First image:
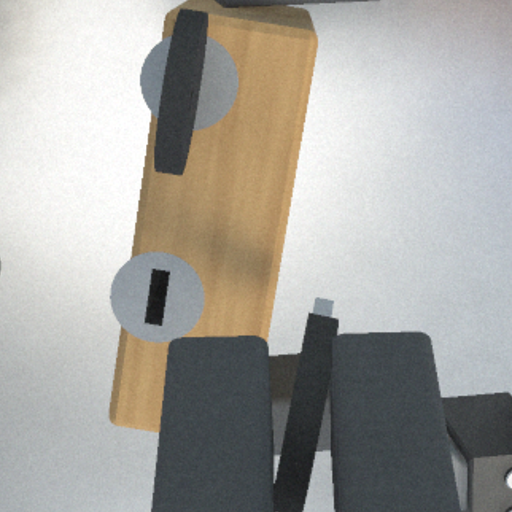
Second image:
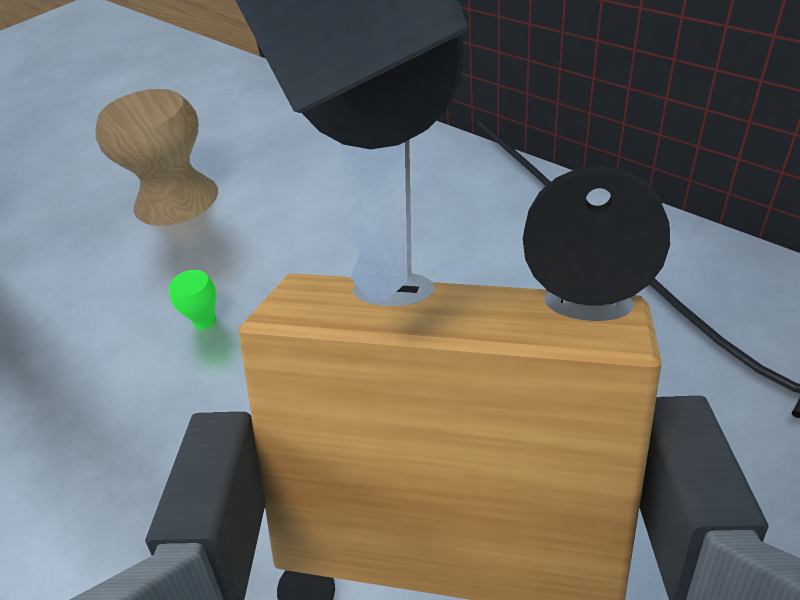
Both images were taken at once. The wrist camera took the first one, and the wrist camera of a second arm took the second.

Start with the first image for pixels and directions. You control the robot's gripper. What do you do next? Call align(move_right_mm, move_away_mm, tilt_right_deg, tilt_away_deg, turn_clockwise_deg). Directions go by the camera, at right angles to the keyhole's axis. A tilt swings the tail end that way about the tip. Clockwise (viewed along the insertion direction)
align(-24.9, 3.5, 5, 0, -1)

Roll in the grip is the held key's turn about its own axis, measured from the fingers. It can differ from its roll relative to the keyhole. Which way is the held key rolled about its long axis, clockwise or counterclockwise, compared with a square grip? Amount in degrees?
clockwise, 12°

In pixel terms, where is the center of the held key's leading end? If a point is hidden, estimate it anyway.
(320, 320)

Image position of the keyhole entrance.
(157, 297)

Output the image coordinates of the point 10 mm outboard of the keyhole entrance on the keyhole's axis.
(149, 318)

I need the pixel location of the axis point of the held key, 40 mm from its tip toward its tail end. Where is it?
(300, 441)

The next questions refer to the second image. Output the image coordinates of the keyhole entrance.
(393, 288)

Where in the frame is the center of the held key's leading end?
(379, 296)

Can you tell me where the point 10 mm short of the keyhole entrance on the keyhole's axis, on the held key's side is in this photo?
(391, 236)

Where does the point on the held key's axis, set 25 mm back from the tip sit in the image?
(373, 116)

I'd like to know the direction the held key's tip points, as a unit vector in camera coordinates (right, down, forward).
[0.02, 0.93, 0.35]

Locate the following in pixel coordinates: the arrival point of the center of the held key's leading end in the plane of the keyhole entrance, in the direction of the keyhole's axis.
(382, 358)

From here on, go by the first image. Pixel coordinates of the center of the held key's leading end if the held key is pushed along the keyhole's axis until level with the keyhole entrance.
(318, 298)

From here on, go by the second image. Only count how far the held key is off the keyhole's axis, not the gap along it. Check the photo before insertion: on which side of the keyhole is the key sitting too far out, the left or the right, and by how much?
The left, 2.3 mm

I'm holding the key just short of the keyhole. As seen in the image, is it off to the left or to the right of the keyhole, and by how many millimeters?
To the left, 2.3 mm
